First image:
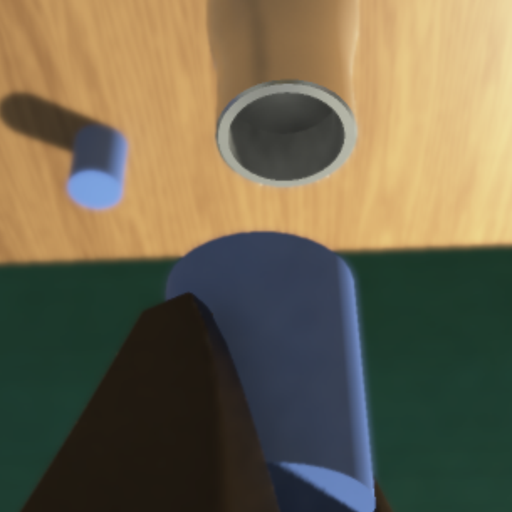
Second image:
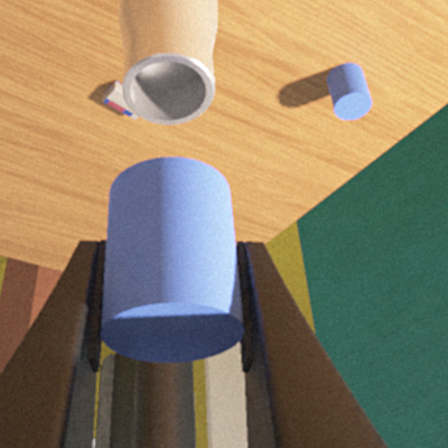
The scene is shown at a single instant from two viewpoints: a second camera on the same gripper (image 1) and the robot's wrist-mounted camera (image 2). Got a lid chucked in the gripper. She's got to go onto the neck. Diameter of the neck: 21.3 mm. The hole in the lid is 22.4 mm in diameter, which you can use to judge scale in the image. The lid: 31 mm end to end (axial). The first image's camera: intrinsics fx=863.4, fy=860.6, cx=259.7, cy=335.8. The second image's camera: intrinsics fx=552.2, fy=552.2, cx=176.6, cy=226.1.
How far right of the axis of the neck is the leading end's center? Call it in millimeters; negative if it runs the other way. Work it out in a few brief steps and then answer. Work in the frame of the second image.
Leading end at (169, 196), neck at (168, 92)
Gap along the axis ≈ 26.6 mm
Pushed straight on, it lands at (169, 108)
Its miss has a component of 0.4 px right
Scale that way ≈ 4.27 px/mm
Offset = 0.4 / 4.27 = 0.1 mm
Final answer: 0.1

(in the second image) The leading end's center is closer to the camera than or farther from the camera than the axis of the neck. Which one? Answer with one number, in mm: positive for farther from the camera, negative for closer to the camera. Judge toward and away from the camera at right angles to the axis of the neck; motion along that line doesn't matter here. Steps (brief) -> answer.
The second image: leading end at (169, 196), neck at (168, 92)
The first image: leading end at (260, 290), neck at (286, 139)
Let g be the gap along the axis, d the offset away from the second image's camera, and s the offset to the right in the second image
s ≈ 0.1 mm
In the second image it looks 21.2 mm out along the axis: 0.66 g + 0.75 d = 21.2
In the first image it looks -4.2 mm across the axis (right is positive): -0.87 d + 0.5 s = -4.2
Solving: g = 26.6 mm, d = 4.9 mm
Final answer: 4.9
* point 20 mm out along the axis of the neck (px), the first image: (289, 240)
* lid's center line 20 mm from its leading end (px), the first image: (262, 421)
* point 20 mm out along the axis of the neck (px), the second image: (168, 157)
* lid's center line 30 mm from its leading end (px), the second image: (172, 328)
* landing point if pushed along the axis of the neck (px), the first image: (259, 152)
